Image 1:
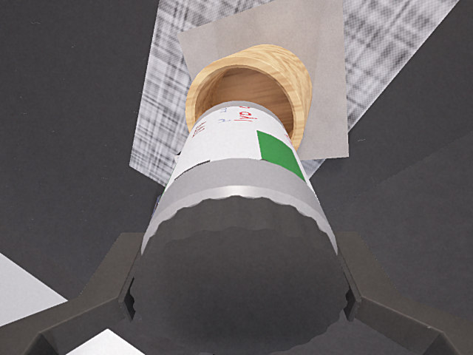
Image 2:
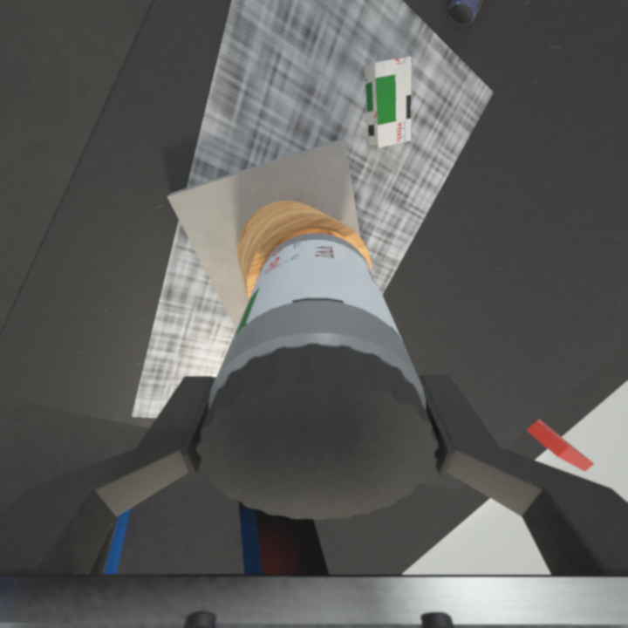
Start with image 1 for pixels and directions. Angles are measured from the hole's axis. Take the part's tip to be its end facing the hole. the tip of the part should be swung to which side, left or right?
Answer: right

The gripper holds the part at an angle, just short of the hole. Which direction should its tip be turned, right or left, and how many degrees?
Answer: Right, 18 degrees

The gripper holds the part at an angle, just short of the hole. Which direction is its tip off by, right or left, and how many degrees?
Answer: Left, 18 degrees

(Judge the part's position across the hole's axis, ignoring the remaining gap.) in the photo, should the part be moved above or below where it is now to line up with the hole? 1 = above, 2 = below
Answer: 1

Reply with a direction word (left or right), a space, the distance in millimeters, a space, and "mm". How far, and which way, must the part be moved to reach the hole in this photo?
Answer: left 5.8 mm
